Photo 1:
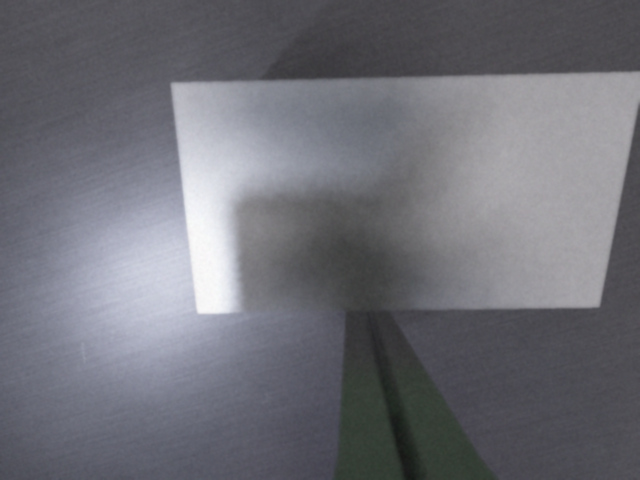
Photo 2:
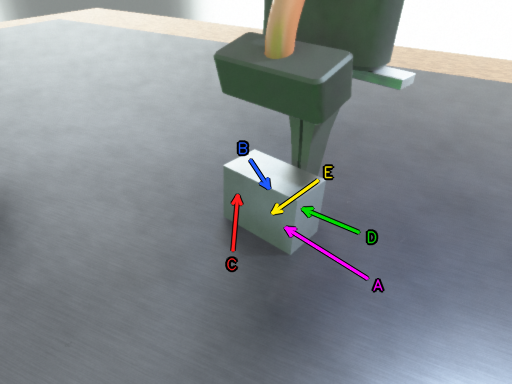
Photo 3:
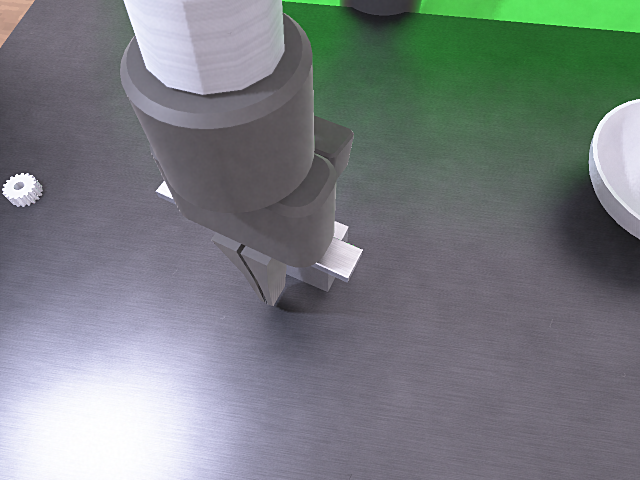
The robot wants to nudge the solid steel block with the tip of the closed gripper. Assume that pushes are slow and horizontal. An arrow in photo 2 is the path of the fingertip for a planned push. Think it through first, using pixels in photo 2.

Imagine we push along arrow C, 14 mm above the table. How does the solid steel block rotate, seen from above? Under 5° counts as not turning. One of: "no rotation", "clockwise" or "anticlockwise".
Center of mass: (271, 199)
Path: (232, 250) to (237, 195)
Looking along the push, its line passes 23 mm left of the center of mass.
Pushing on the left turns it clockwise.
Answer: clockwise
